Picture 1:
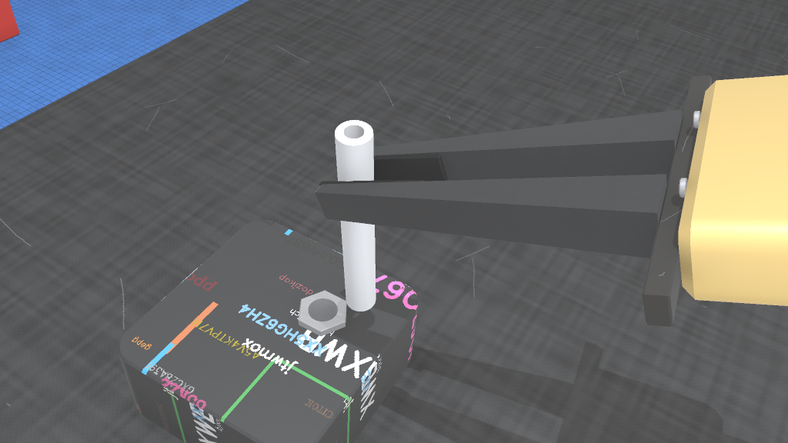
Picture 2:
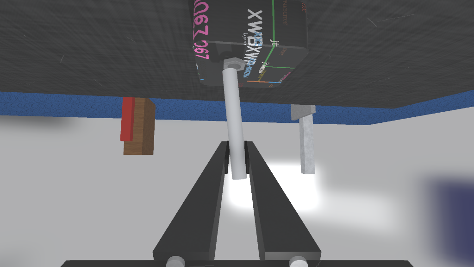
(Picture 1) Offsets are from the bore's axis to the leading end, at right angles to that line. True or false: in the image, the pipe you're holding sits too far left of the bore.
False
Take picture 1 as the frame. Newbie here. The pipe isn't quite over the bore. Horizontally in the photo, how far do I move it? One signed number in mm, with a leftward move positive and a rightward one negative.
+16.5 mm
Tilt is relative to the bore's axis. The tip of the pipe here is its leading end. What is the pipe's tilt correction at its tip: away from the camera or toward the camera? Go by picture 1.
The tip needs 5° toward the camera.
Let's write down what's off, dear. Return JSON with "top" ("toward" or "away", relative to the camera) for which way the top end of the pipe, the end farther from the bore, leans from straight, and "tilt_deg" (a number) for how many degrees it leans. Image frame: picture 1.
{"top": "toward", "tilt_deg": 5}
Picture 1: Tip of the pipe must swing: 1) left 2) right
1
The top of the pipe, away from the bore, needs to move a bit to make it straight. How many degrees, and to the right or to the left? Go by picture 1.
3° to the right
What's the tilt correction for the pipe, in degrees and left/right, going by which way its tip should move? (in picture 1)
3° left
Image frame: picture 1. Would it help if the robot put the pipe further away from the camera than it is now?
Yes
